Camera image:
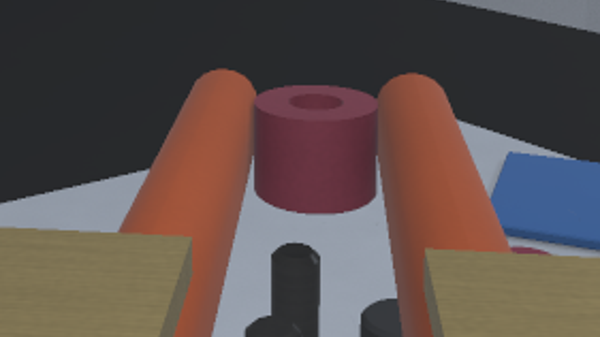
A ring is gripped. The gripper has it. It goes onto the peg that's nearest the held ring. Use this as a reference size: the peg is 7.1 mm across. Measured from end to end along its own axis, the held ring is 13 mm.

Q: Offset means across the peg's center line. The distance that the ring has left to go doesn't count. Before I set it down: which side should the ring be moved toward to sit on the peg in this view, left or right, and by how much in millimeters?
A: Left, 2.7 millimeters
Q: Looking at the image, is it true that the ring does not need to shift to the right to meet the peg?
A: Yes
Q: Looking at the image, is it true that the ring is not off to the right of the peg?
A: No
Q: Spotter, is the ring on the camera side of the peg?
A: No
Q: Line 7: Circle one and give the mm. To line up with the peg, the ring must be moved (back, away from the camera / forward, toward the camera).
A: Forward, toward the camera, 1.2 mm
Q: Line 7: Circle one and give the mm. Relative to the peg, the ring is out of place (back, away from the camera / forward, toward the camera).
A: Back, away from the camera, 1.2 mm
